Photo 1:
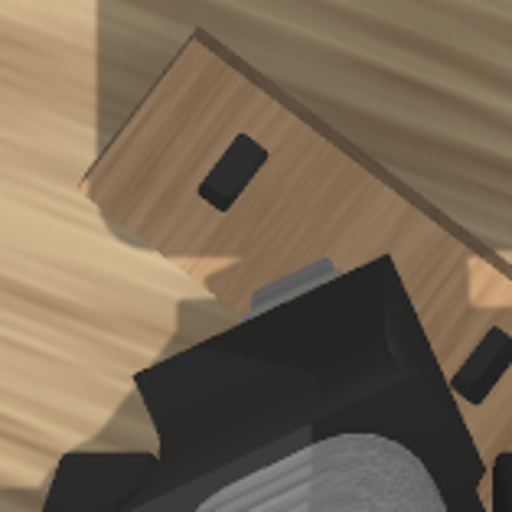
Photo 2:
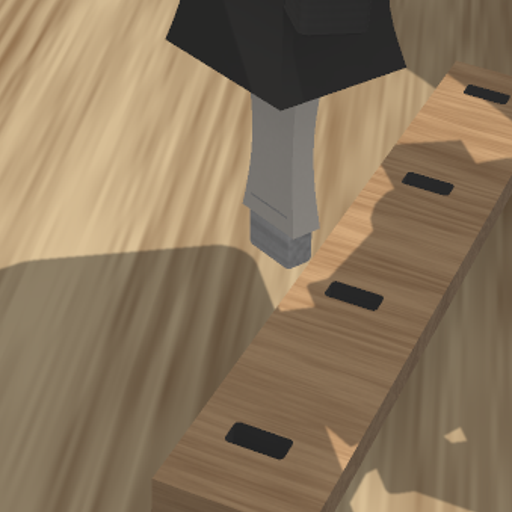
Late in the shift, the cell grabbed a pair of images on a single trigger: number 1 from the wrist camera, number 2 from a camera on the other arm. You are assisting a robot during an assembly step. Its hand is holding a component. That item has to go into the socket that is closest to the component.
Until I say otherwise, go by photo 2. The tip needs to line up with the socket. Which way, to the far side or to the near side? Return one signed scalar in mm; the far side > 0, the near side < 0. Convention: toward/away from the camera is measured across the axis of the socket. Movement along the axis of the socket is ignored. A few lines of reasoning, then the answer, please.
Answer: Photo 2: tip at (280, 251), socket at (258, 440)
Photo 1: tip at (297, 291), socket at (232, 172)
Let g be the gap along the axis, d the offset away from photo 2's camera, and s the offset to the right in photo 2
s ≈ 0.8 mm
In photo 2 it looks 30.8 mm out along the axis: 0.72 g + 0.69 d = 30.8
In photo 1 it looks 10.5 mm across the axis (right is positive): 1.0 d - 0.1 s = 10.5
Solving: g = 32.6 mm, d = 10.6 mm
So: -10.6
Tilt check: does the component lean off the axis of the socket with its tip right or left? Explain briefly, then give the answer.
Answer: Tip at (280, 251)
30 mm back along its center line: (284, 82)
If it were straight, that would be at (294, 87)
The difference has a component of 10.6 px left
At about 6.75 px/mm, that's 10.6 / 6.75 = 1.6 mm
Its rear end leans asin(1.6 / 30) = 3° that way, so its tip points right
So: right
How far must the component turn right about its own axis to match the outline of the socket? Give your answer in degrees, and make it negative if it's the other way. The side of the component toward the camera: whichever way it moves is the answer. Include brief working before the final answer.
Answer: Across its tip, its midline runs from (268, 255) to (291, 246)
Matched to the socket, that would run from (274, 258) to (285, 243)
So it's rolled about 28° left
So: 28
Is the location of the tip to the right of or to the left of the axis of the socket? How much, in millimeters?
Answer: right, 0.8 mm
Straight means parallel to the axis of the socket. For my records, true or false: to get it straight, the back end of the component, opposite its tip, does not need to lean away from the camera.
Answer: True
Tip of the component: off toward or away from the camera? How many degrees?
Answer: Toward, 2°
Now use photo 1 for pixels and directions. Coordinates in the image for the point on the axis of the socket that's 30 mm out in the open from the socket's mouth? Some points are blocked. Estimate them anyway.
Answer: (217, 252)
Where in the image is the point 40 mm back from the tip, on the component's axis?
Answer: (312, 449)
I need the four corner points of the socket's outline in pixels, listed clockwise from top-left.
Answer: (241, 130), (271, 153), (224, 215), (194, 191)
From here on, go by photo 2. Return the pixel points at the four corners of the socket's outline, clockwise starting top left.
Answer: (236, 420), (295, 440), (282, 461), (222, 440)
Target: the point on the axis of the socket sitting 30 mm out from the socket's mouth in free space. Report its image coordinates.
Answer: (270, 303)
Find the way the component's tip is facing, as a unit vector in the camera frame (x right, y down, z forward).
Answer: [-0.05, 0.79, 0.61]
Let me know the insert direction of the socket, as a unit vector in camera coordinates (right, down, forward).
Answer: [-0.10, 0.77, 0.64]
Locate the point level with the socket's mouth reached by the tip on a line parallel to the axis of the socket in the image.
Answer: (267, 399)
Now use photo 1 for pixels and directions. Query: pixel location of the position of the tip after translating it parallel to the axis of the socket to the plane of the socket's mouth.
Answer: (302, 199)
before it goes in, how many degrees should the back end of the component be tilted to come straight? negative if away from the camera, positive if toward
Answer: -3°
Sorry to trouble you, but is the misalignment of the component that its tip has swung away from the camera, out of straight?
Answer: Yes
